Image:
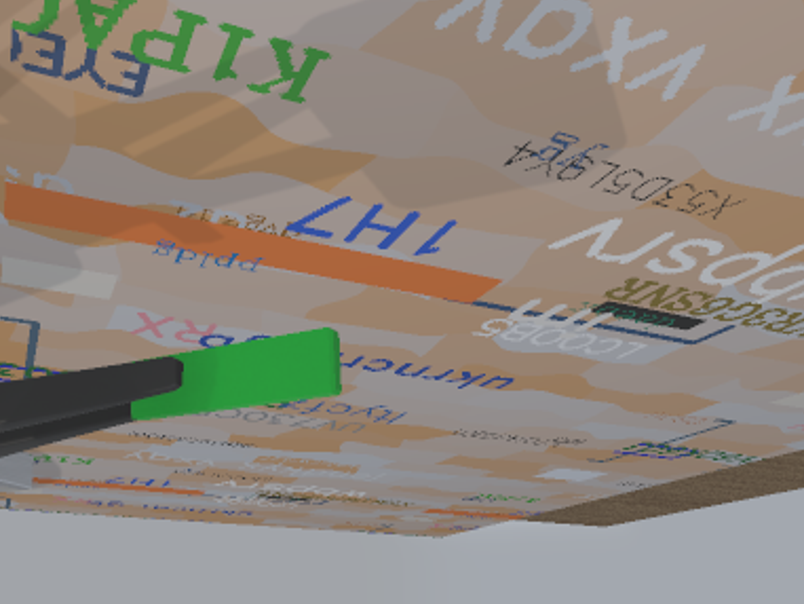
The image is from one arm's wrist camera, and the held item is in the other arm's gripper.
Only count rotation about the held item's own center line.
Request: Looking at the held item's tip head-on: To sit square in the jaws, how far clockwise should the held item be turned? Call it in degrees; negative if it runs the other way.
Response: 12.2
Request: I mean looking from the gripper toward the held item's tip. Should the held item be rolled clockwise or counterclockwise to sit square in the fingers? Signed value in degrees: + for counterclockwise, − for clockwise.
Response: 12.2
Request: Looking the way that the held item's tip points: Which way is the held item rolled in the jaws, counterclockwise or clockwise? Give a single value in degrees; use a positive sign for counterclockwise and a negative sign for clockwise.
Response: -12.2
